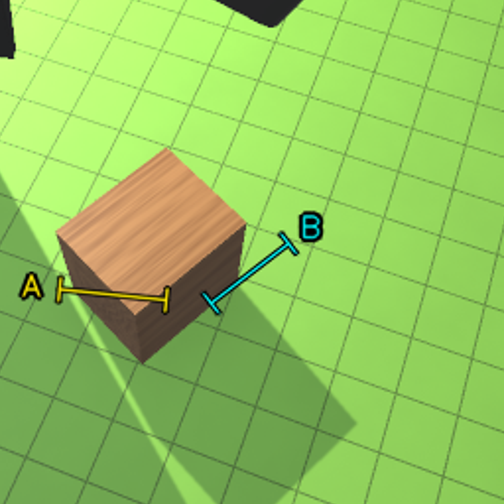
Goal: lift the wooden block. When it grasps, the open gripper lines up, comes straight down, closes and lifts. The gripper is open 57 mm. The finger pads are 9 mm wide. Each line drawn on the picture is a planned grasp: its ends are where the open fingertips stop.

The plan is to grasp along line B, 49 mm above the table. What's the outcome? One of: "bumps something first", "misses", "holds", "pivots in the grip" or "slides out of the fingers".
misses
